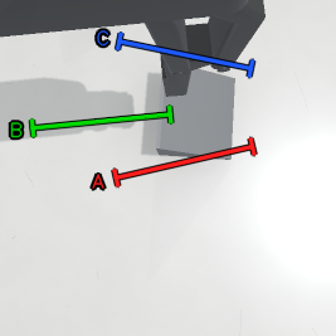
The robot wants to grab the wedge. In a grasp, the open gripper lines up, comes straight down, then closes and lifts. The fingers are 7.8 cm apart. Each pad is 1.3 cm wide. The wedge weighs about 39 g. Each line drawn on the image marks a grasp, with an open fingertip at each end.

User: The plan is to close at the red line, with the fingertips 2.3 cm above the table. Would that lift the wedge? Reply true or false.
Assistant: false
